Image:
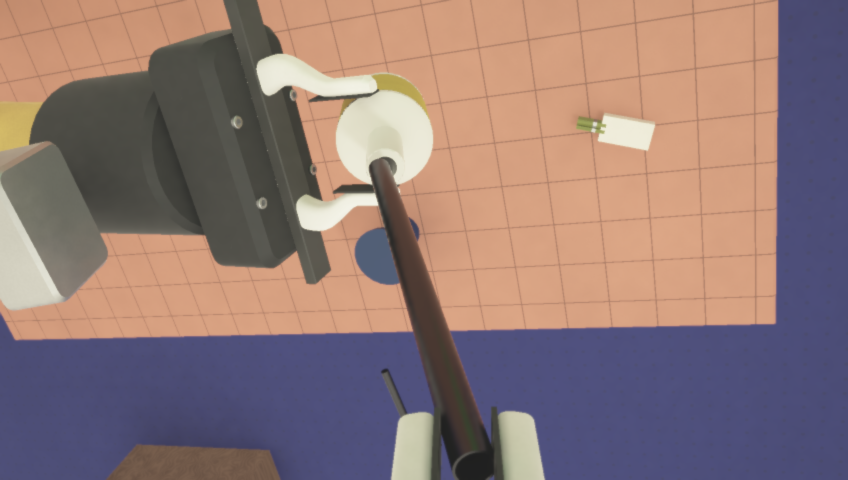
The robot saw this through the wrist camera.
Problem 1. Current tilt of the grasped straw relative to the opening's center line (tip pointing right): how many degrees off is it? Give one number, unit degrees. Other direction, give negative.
-6

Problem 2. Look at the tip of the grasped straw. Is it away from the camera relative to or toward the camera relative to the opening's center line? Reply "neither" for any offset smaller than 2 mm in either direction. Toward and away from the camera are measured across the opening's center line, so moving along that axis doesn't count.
neither

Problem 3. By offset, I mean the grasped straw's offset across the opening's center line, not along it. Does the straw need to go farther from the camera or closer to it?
Farther from the camera, by 1.5 mm.

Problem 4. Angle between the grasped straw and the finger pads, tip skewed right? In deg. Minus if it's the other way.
-12

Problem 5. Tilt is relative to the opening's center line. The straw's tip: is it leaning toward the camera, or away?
toward

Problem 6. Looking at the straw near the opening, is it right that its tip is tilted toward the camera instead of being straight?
Yes
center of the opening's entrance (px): x=385, y=167
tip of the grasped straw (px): x=379, y=168
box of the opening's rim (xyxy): [373, 156, 397, 179]
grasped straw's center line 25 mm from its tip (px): x=388, y=197
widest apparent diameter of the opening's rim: 24 px
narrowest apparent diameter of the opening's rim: 23 px
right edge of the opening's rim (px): x=397, y=167
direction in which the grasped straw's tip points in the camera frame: [-0.17, -0.43, 0.89]
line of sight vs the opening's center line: 17°
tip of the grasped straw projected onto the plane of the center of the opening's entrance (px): x=379, y=163
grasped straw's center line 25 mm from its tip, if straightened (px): x=379, y=194
